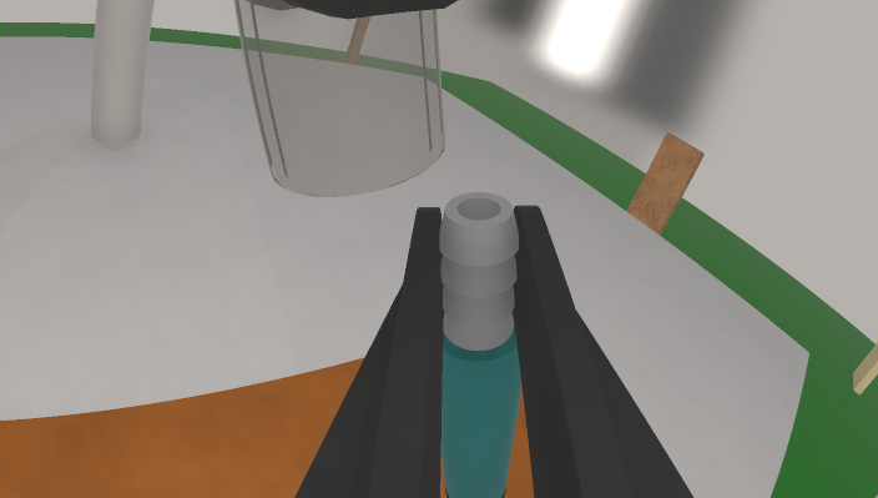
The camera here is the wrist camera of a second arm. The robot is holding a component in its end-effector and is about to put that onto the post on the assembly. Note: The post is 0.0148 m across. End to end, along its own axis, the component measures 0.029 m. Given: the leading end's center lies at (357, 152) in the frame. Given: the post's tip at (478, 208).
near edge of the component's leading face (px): (343, 198)
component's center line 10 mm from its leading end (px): (342, 55)
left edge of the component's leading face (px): (275, 161)
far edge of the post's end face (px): (475, 192)
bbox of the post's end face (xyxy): [445, 192, 512, 227]
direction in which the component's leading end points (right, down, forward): [0.04, 0.85, 0.52]
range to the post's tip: 7.4 cm
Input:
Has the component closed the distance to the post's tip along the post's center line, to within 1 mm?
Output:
no
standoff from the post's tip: 21.1 mm
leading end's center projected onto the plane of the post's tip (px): (381, 306)
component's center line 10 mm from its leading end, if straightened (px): (346, 55)
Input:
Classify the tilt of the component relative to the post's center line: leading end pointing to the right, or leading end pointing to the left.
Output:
right
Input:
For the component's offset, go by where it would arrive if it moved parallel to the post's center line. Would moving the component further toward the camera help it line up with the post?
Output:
No
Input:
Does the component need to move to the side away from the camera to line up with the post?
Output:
Yes
